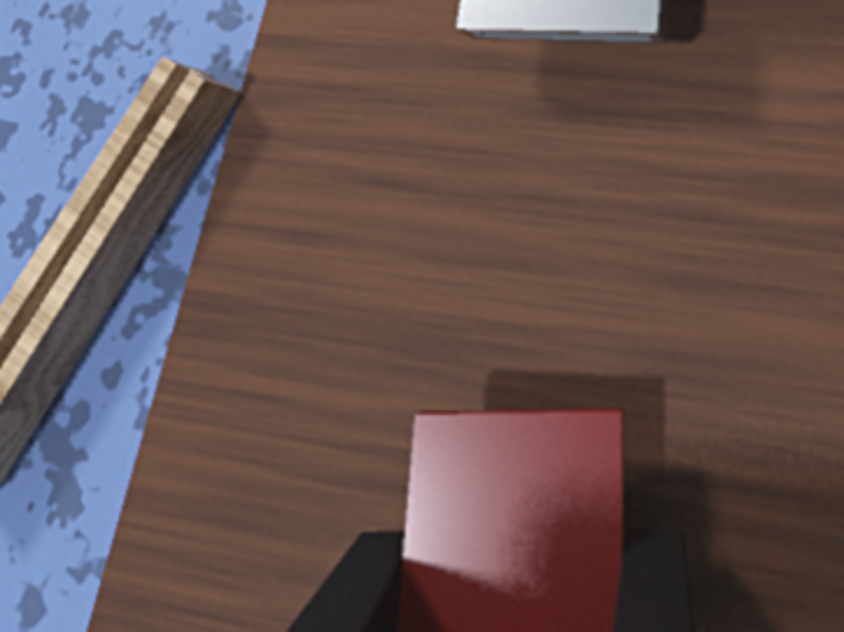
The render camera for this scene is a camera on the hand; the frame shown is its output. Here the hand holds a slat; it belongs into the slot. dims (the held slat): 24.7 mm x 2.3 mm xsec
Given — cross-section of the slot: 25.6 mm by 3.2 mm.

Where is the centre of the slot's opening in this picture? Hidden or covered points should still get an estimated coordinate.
[560, 36]
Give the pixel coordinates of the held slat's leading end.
[520, 410]
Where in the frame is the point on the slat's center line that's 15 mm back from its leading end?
[513, 560]
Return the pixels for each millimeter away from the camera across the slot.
1.8
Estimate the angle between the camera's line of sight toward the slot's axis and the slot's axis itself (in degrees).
76
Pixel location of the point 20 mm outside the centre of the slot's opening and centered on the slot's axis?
[543, 184]
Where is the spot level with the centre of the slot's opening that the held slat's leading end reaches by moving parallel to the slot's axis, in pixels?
[563, 36]
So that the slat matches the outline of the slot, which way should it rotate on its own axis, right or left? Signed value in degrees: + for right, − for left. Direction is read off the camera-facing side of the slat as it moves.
-8
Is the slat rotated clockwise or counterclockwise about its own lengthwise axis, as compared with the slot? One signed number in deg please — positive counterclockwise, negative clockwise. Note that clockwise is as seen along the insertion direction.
-8
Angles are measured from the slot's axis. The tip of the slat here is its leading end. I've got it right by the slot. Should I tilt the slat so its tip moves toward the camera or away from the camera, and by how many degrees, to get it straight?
Tip toward the camera, 2°
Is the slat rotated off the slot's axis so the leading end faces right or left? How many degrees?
5° left
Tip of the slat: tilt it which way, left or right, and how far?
5° to the right
